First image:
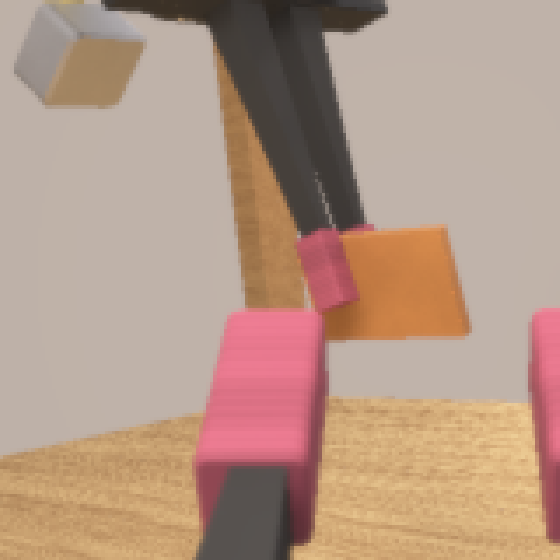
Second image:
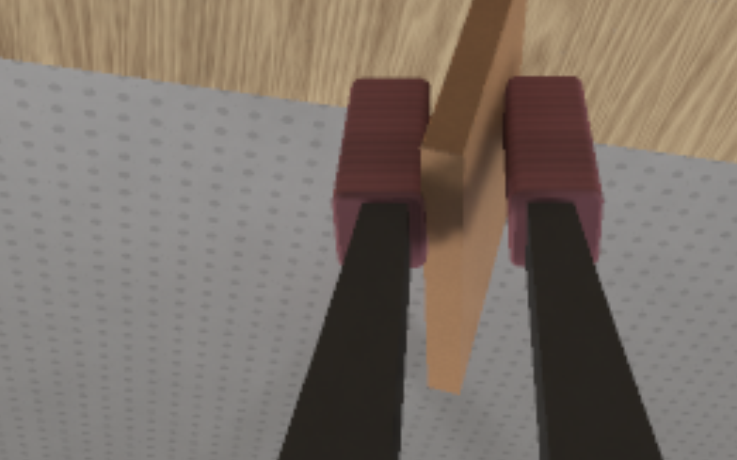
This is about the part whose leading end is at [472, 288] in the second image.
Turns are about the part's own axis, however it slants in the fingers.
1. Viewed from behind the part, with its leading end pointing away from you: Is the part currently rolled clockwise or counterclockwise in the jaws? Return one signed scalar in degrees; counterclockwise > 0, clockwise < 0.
-14.3
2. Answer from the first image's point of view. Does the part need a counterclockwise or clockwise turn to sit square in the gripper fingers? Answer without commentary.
clockwise
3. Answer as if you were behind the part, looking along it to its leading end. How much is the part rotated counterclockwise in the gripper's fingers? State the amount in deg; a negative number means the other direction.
-14.3
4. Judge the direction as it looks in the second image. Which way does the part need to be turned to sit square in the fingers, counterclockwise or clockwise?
counterclockwise
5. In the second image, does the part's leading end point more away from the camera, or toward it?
away
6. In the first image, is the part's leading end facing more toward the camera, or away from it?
toward
